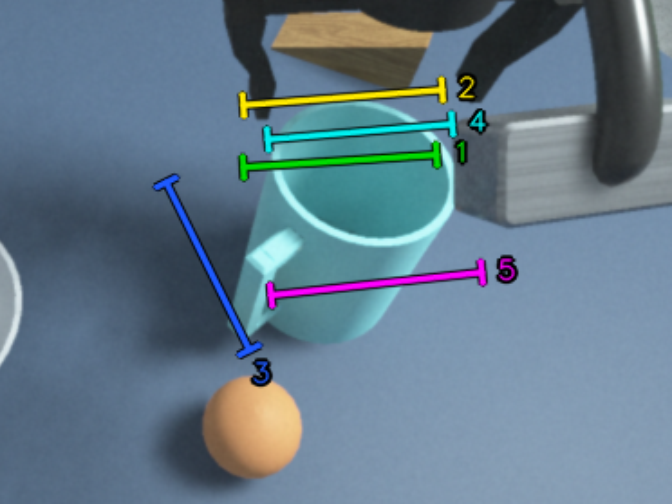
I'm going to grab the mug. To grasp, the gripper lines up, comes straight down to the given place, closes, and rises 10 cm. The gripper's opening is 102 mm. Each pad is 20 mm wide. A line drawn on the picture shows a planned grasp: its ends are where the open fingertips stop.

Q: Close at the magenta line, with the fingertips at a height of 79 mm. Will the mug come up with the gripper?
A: No.
